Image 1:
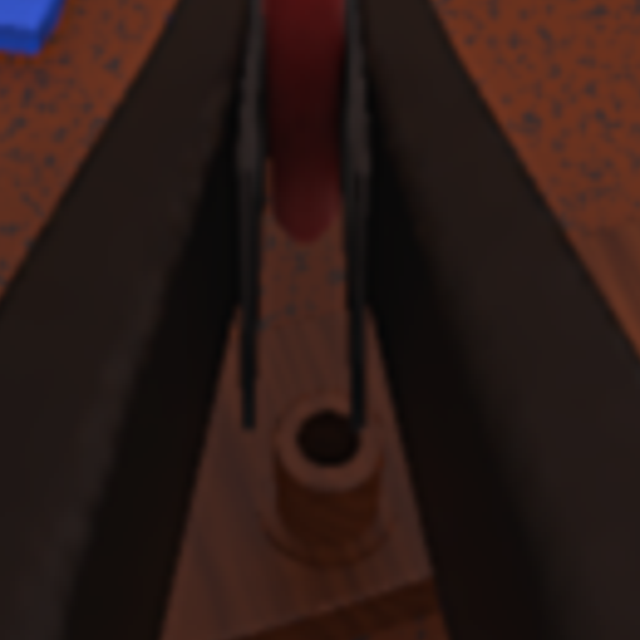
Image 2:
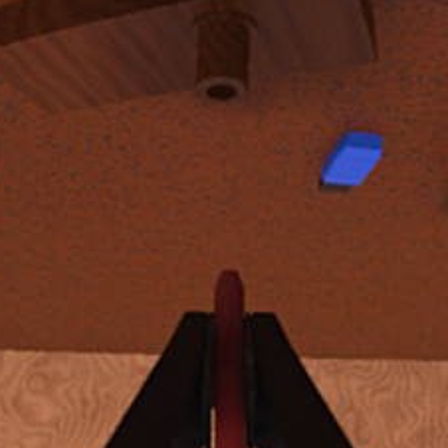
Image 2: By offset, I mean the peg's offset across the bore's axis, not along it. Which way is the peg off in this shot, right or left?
It's off to the right.

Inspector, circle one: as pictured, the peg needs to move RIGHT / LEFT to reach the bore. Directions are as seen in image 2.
Left
